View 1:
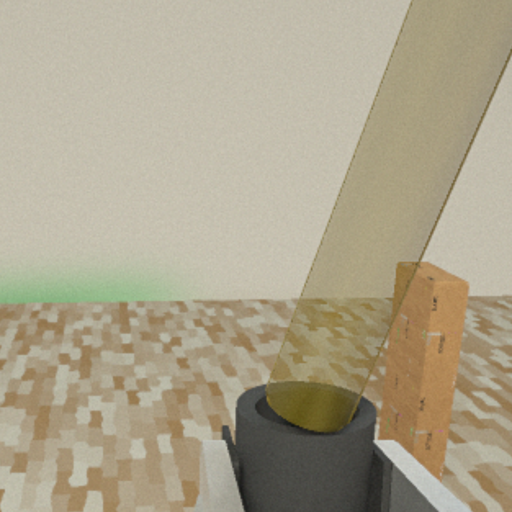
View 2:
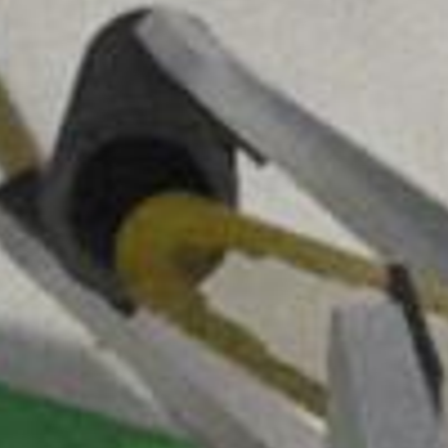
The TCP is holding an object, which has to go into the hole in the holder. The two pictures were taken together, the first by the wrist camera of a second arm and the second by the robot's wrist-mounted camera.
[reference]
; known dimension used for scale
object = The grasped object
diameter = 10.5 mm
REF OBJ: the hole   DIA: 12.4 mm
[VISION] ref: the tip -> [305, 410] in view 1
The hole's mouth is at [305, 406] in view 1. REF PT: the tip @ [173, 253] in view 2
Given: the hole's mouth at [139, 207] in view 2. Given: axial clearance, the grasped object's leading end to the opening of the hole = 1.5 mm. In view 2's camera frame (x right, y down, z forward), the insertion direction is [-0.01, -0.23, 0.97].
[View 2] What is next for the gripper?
Swing the object's rear end 13.9° left and 8.4° down in the image, pivoting on its tip. Move the object 2.9 mm left and 3.6 mm up in the image. Then slide it straight in.
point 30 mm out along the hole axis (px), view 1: [323, 153]
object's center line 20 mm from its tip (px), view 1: [370, 250]
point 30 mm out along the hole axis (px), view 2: [127, 310]
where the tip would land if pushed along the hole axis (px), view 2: [173, 248]
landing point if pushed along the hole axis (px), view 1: [304, 421]
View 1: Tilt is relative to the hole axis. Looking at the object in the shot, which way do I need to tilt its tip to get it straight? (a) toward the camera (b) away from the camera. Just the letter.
a
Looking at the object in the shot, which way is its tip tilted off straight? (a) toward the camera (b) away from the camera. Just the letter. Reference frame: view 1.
b
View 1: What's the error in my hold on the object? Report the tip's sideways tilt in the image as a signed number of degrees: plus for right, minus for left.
-16.2°
